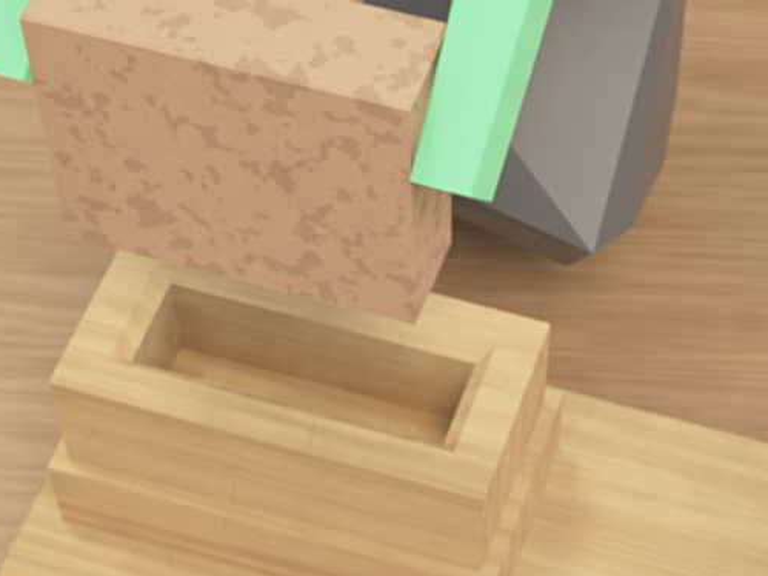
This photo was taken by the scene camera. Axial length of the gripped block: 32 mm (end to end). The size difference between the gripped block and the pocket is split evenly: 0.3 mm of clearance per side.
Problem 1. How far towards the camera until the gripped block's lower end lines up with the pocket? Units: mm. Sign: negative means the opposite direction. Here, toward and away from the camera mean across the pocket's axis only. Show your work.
Lower end at [260, 241], pocket at [303, 352]
Gap along the axis ≈ 30.3 mm
Pushed straight in, it lands at [277, 404]
Its miss has a component of 49.2 px closer to the camera
Scale that way ≈ 6.57 px/mm
Offset = 49.2 / 6.57 = 7.5 mm
Final answer: -7.5
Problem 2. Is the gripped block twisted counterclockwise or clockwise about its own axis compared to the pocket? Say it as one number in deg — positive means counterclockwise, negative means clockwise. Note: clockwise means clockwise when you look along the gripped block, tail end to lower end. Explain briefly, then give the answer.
Across its lower end, its midline runs from [90, 199] to [433, 284]
Matched to the pocket, that would run from [90, 199] to [433, 284]
So it's rolled about 0°
Final answer: 0
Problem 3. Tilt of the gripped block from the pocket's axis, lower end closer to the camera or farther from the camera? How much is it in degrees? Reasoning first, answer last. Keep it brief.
Lower end at [260, 241]
30 mm back along its center line: [236, 35]
If it were straight, that would be at [238, 41]
The difference has a component of 6.1 px farther from the camera
At about 7.37 px/mm, that's 6.1 / 7.37 = 0.8 mm
Its tail end leans asin(0.8 / 30) = 2° that way, so its lower end points closer to the camera
Final answer: 2° closer
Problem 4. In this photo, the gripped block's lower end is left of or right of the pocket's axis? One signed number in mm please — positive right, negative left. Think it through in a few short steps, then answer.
Lower end at [260, 241], pocket at [303, 352]
Gap along the axis ≈ 30.3 mm
Pushed straight in, it lands at [277, 404]
Its miss has a component of 30.0 px left
Scale that way ≈ 8.21 px/mm
Offset = 30.0 / 8.21 = 3.7 mm
Final answer: -3.7
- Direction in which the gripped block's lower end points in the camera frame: [-0.03, 0.55, 0.83]
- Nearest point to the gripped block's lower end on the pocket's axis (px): [288, 187]
